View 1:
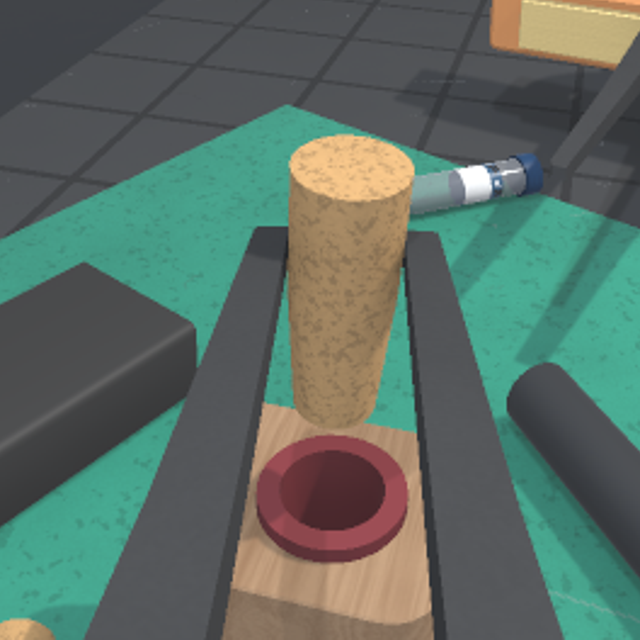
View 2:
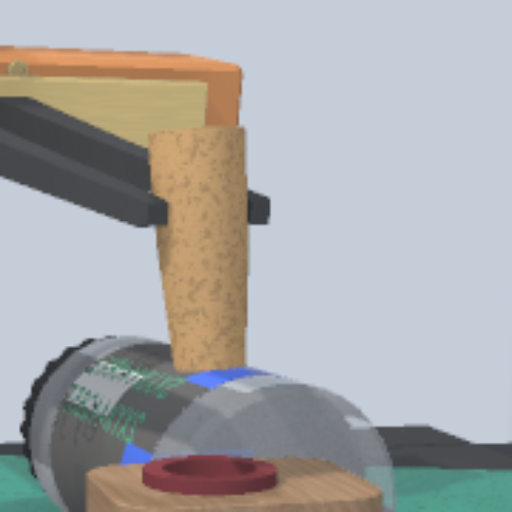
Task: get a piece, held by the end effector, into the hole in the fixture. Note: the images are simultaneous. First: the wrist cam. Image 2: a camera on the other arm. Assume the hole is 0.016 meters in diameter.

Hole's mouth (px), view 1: (332, 488)
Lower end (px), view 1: (334, 398)
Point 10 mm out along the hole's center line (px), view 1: (334, 435)
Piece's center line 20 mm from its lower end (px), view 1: (343, 285)
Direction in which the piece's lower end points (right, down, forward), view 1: [-0.07, 0.91, 0.42]
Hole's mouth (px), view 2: (209, 467)
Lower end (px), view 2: (209, 367)
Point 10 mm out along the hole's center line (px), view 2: (210, 409)
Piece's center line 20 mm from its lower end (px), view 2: (202, 246)
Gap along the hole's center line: 17 mm
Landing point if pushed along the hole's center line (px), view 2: (209, 467)
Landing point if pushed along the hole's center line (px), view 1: (332, 490)

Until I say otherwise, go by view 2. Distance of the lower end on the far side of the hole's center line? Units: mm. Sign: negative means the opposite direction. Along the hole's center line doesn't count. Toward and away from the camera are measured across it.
0

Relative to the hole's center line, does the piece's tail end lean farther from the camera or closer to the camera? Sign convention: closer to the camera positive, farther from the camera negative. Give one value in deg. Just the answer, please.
-2

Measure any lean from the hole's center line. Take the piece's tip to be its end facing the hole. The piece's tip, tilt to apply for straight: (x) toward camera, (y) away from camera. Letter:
y

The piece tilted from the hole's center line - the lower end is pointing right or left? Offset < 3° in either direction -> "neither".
Right
